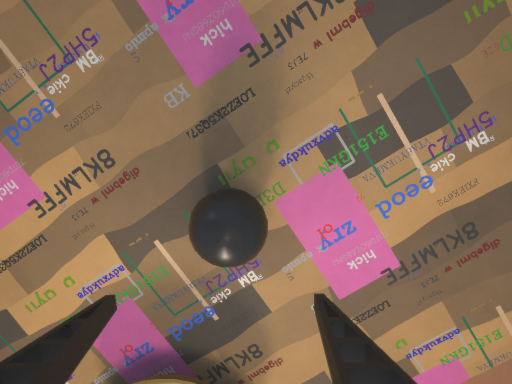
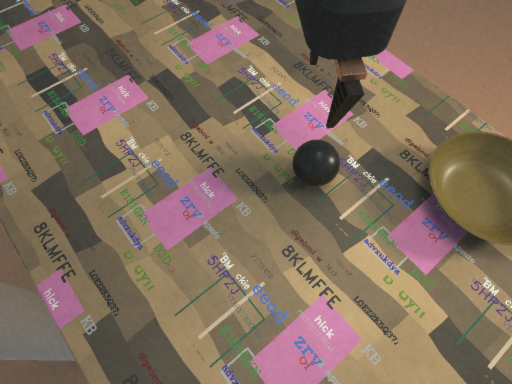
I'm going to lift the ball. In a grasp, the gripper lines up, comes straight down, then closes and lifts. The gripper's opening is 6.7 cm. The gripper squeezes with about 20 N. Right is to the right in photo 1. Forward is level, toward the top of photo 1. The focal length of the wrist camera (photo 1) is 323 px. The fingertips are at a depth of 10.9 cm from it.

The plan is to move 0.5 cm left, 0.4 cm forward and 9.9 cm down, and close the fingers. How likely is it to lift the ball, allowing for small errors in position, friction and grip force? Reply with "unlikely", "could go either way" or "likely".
could go either way

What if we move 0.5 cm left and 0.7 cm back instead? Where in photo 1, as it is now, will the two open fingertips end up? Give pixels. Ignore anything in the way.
(104, 320) and (298, 319)

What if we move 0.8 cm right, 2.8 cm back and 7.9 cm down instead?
(191, 269) and (304, 268)
